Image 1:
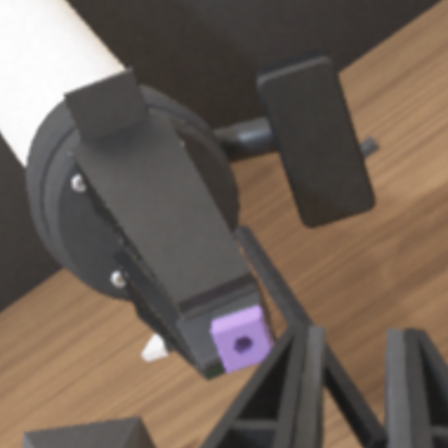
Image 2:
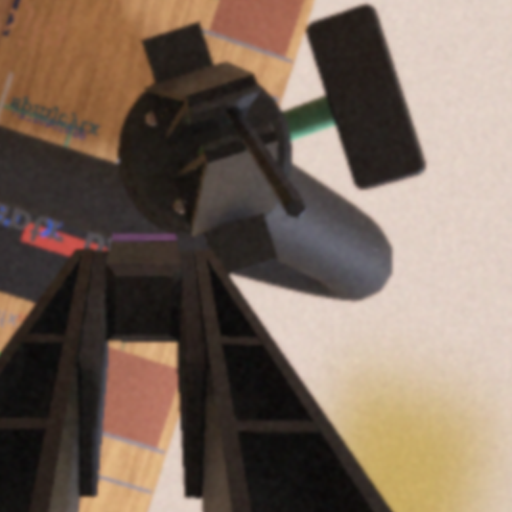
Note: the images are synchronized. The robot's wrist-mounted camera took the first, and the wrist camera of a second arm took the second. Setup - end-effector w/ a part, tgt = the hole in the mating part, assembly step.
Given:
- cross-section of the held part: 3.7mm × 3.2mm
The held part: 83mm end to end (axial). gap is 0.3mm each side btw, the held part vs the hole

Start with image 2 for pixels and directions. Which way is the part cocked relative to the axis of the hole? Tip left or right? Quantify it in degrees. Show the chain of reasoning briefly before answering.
Tip at [295, 208]
50 mm back along its center line: [250, 139]
If it were straight, that would be at [257, 175]
The difference has a component of 6.8 px left
At about 4.53 px/mm, that's 6.8 / 4.53 = 1.5 mm
Its rear end leans asin(1.5 / 50) = 2° that way, so its tip points right
Final answer: Right, 2 degrees
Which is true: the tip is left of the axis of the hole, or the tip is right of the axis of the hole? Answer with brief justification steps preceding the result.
Tip at [295, 208], hole at [143, 266]
Gap along the axis ≈ 8.0 mm
Pushed straight in, it lands at [304, 215]
Its miss has a component of 160.7 px right
Scale that way ≈ 6.44 px/mm
Offset = 160.7 / 6.44 = 25.0 mm
Final answer: Right
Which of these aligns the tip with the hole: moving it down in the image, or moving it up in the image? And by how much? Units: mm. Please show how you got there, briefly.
Tip at [295, 208], hole at [143, 266]
Gap along the axis ≈ 8.0 mm
Pushed straight in, it lands at [304, 215]
Its miss has a component of 50.5 px up in the image
Scale that way ≈ 6.4 px/mm
Offset = 50.5 / 6.4 = 7.9 mm
Final answer: Down, 7.9 mm
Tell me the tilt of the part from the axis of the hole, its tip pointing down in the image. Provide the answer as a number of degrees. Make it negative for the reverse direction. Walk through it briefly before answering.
Tip at [295, 208]
50 mm back along its center line: [250, 139]
If it were straight, that would be at [257, 175]
The difference has a component of 36.6 px up in the image
At about 4.52 px/mm, that's 36.6 / 4.52 = 8.1 mm
Its rear end leans asin(8.1 / 50) = 9° that way, so its tip points down in the image
Final answer: 9
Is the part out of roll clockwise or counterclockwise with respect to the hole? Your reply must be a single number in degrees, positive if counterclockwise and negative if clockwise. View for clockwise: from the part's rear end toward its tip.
-19
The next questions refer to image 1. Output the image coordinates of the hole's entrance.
[244, 345]
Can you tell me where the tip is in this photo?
[242, 233]
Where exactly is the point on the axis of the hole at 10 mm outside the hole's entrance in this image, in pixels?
[244, 367]
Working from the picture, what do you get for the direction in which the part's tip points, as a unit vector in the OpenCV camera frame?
[-0.25, -0.24, 0.94]
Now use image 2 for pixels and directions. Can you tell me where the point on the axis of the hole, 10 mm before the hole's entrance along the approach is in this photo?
[143, 253]
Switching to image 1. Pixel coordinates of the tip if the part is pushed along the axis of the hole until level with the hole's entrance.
[242, 220]
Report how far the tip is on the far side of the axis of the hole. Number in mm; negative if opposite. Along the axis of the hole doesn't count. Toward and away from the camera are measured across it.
-26.1
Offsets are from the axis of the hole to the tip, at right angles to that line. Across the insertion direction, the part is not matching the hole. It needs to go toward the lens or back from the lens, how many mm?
Back from the lens, 26.1 mm.
